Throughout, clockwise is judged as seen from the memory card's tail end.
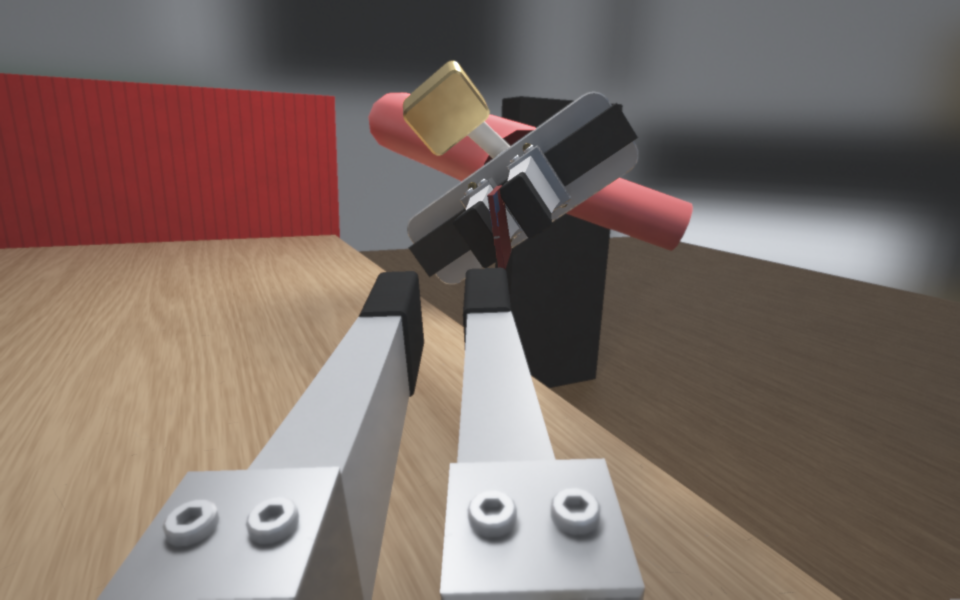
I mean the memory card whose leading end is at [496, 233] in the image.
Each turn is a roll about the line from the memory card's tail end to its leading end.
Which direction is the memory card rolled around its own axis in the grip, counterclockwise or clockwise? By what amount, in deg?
26° counterclockwise

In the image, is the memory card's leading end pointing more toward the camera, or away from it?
toward
